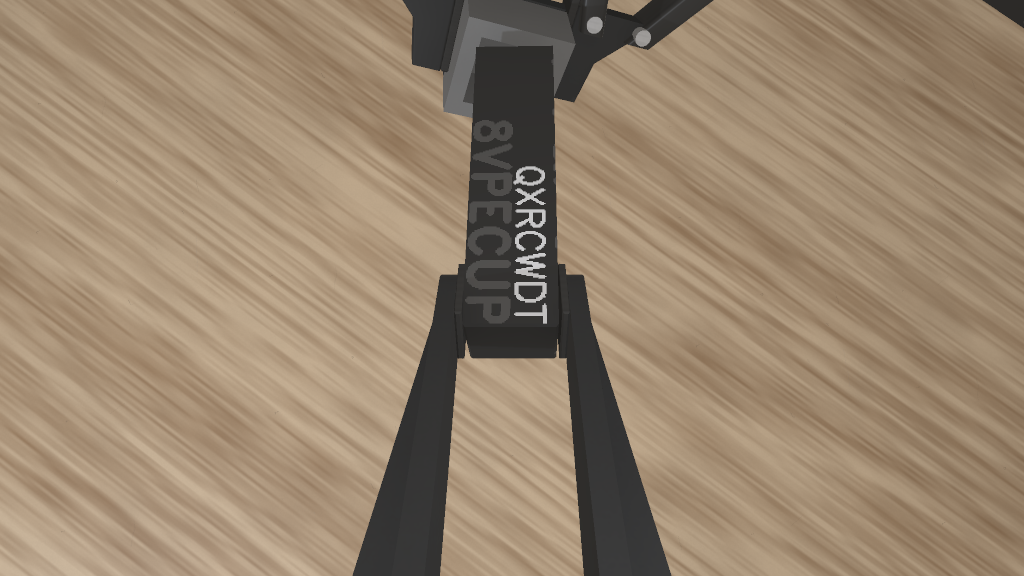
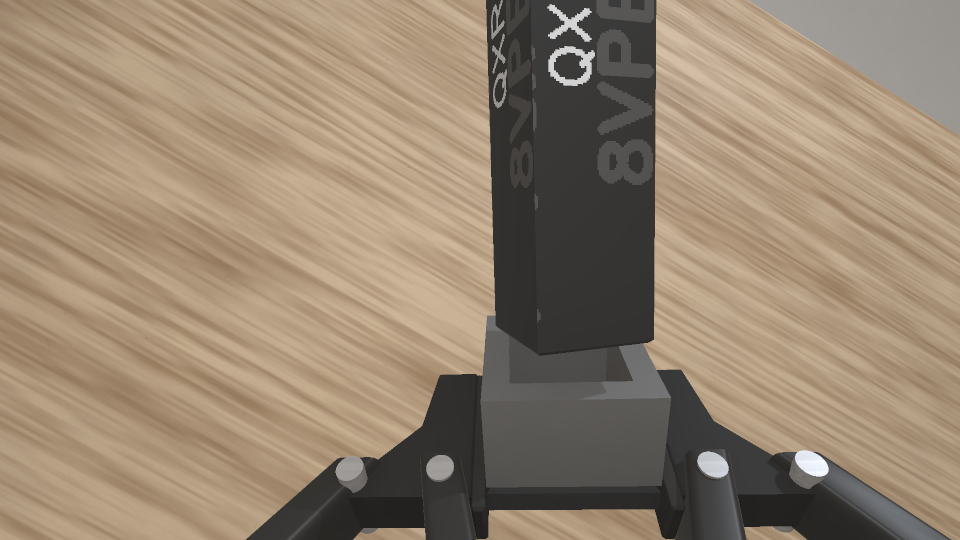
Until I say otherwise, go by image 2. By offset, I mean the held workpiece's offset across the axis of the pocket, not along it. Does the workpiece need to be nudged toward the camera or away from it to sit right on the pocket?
Away from it
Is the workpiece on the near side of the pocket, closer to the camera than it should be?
Yes
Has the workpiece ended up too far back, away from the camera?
No
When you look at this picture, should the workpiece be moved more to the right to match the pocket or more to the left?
left
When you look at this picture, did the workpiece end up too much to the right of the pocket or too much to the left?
right
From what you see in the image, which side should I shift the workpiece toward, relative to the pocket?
The left
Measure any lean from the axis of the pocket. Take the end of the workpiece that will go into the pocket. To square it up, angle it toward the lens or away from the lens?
Away from the lens
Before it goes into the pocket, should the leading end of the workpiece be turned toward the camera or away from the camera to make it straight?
away
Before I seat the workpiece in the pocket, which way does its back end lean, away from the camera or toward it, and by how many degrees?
Away from the camera, by 15 degrees.
